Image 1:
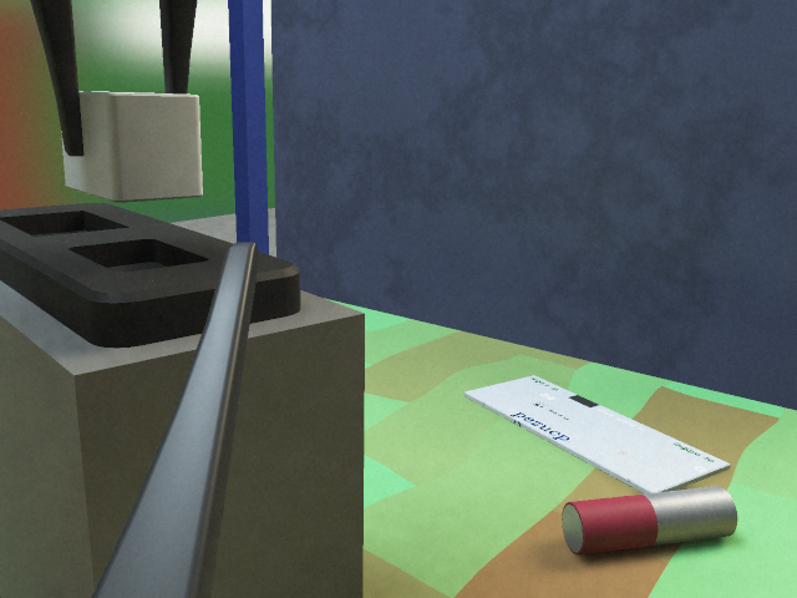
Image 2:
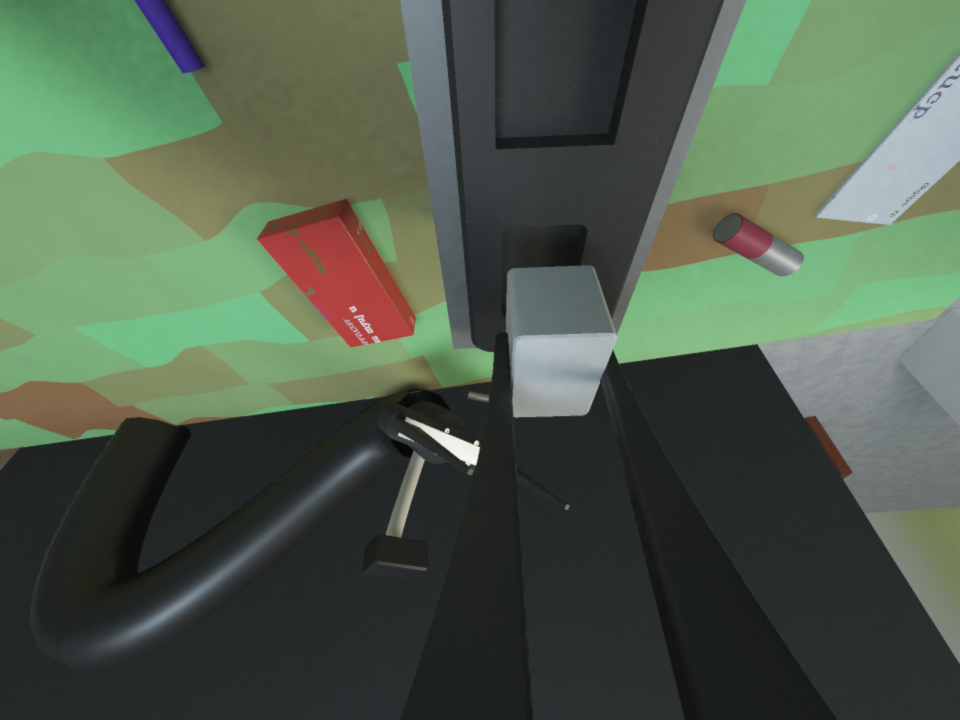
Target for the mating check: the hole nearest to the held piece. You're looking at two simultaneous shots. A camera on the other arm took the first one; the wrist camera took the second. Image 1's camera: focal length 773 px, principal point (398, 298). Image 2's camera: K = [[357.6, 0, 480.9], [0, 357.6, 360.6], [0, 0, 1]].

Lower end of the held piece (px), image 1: (132, 192)
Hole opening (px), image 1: (137, 253)
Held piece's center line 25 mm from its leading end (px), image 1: (127, 105)
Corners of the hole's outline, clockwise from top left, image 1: (65, 247), (152, 238), (213, 260), (118, 273)
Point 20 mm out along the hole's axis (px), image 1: (132, 187)
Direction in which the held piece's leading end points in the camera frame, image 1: [-0.03, 0.97, 0.25]
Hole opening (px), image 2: (539, 278)
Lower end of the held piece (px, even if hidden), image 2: (544, 314)
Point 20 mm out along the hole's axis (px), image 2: (545, 315)
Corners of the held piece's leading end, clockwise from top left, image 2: (509, 268), (593, 265), (571, 350), (506, 352)
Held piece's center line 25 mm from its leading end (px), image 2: (554, 373)
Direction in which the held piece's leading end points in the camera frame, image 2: [-0.01, -0.78, 0.62]
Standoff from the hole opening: 19 mm
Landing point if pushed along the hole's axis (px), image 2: (538, 279)
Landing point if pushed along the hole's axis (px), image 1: (137, 254)
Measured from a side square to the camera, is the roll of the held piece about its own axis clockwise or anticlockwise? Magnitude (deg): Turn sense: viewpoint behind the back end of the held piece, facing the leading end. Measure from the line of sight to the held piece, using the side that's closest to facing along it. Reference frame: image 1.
Anticlockwise, 22°
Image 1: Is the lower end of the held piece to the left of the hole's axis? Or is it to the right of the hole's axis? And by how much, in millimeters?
0 mm
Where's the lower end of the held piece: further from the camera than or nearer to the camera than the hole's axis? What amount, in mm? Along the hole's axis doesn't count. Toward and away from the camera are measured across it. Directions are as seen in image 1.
Nearer, 1 mm
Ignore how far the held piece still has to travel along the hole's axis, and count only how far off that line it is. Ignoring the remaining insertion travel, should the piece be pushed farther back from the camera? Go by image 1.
Yes.
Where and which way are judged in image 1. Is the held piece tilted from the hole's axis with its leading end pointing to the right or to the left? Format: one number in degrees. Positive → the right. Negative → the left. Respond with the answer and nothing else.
-1
